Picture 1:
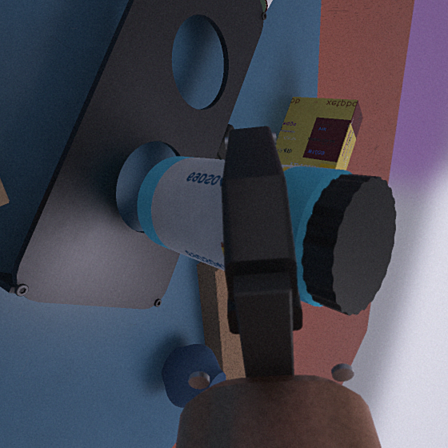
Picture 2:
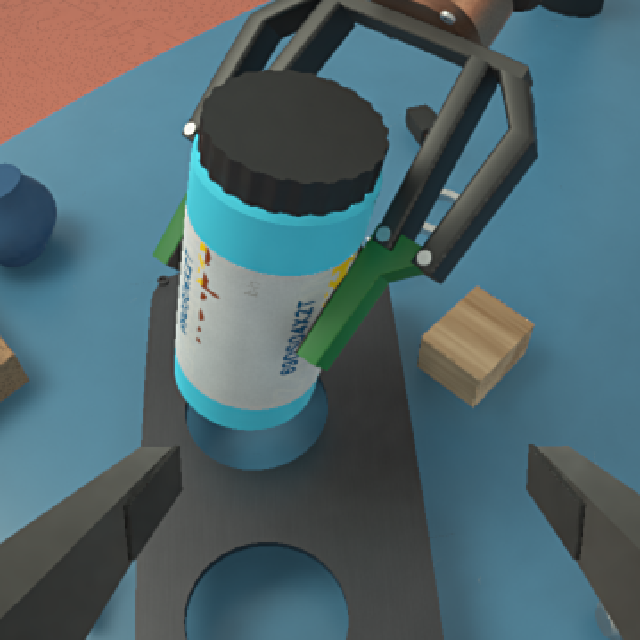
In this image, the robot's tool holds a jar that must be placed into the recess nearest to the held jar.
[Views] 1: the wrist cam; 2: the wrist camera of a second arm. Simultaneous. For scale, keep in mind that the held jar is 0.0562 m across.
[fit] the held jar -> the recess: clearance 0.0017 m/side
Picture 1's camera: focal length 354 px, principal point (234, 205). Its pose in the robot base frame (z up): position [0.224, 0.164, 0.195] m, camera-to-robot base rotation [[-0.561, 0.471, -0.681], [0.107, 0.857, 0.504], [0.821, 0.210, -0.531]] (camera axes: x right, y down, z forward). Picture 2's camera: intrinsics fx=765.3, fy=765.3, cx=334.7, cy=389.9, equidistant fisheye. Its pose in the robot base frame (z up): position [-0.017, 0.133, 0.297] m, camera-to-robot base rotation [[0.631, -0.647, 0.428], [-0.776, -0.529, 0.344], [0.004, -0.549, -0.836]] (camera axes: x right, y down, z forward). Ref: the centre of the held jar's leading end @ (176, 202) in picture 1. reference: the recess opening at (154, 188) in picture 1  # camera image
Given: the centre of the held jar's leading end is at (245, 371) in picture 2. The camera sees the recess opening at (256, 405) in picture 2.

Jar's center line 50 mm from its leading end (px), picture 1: (233, 215)
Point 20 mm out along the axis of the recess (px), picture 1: (177, 194)
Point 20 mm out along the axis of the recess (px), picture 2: (252, 378)
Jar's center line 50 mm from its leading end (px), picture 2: (261, 289)
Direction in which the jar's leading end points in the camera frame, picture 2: [-0.20, 0.55, 0.81]
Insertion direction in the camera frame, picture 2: [0.00, 0.55, 0.84]
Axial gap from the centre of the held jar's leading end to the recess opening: 18 mm
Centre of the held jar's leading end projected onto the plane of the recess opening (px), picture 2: (249, 396)
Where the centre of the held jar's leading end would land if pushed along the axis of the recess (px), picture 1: (155, 196)
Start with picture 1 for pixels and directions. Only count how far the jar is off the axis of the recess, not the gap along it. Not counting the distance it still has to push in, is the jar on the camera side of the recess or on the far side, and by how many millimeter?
On the far side, 2 mm.
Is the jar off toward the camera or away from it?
away
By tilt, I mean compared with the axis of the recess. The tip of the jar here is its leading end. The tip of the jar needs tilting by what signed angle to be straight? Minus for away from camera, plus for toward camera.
+11.5°
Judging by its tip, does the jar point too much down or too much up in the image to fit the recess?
down
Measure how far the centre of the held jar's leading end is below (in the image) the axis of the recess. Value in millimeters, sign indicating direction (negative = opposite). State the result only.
5
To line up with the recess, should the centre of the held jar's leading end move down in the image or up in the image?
Up
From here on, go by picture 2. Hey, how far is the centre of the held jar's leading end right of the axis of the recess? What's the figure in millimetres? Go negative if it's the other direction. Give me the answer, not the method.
-2
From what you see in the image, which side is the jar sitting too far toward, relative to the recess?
The left
